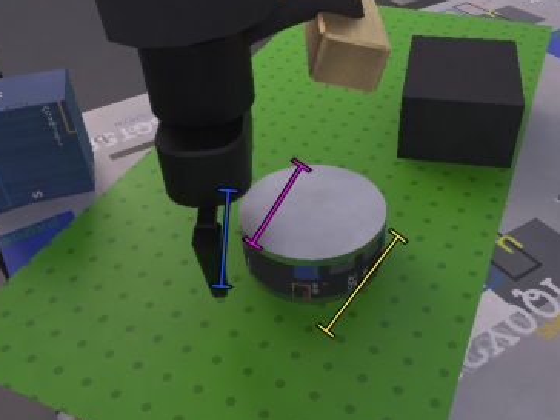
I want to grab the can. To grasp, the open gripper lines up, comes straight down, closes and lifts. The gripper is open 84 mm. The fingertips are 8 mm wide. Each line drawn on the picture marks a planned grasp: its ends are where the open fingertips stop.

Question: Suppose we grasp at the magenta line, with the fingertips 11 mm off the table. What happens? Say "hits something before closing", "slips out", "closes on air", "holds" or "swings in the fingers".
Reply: hits something before closing
